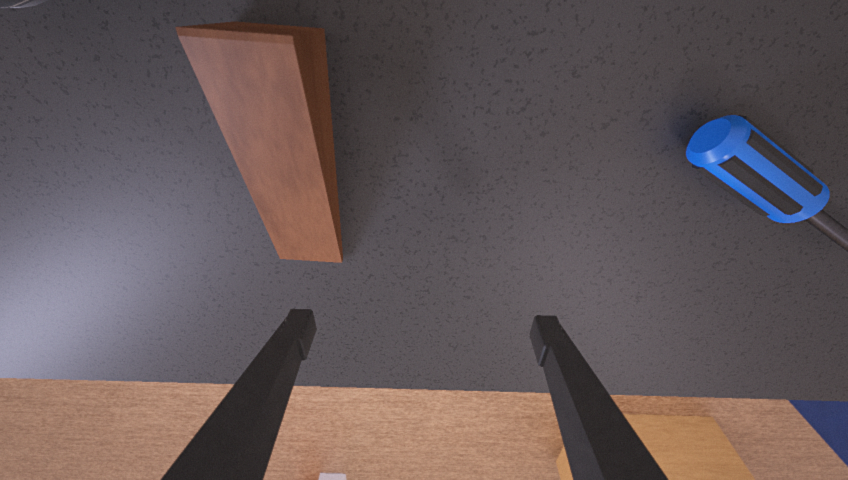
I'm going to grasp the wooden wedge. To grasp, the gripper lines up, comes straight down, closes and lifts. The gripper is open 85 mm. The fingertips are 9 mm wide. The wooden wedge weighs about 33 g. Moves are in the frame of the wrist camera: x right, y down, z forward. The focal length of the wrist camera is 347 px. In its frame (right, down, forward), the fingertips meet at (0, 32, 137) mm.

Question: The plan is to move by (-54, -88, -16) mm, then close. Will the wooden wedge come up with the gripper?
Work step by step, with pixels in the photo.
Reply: Open fingertips: (144, 76) and (389, 82)
Their height above the table: 8 mm
Way in: clear.
The fingers overlap it by 22 mm from their tips.
Width at the pads: 29 mm
Once gripped, the pads press on it head-on.
Weight: about 33 g
Center of mass: (284, 139), 20 mm horizontally from the middle of where it's gripped
The pads can hold that.
Answer: Yes

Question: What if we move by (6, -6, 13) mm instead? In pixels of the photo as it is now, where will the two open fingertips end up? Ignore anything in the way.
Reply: (339, 297) and (536, 303)

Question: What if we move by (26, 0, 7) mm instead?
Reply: (384, 315) and (590, 321)

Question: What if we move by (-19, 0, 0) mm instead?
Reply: (268, 319) and (484, 325)
